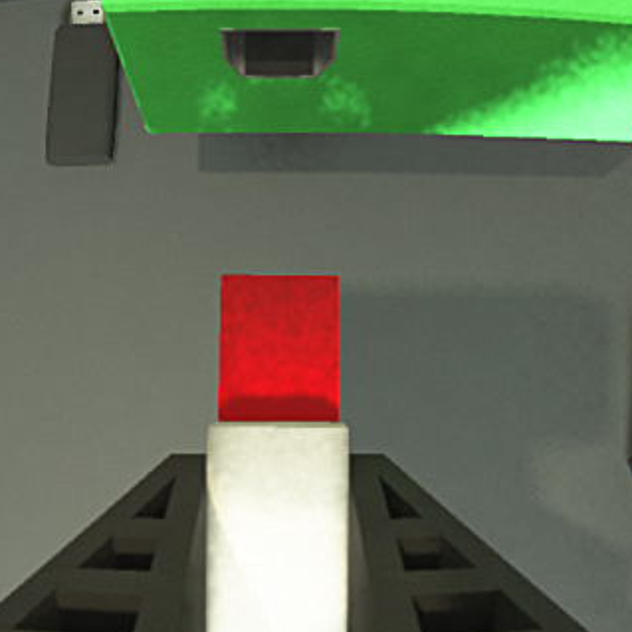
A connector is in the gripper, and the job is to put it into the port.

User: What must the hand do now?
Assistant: It's lined up and straight, so push it straight in.
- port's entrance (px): (279, 54)
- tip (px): (279, 285)
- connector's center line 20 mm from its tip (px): (278, 455)
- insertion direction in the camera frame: [0.00, -0.97, 0.23]
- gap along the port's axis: 30.6 mm
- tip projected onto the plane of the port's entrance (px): (279, 54)
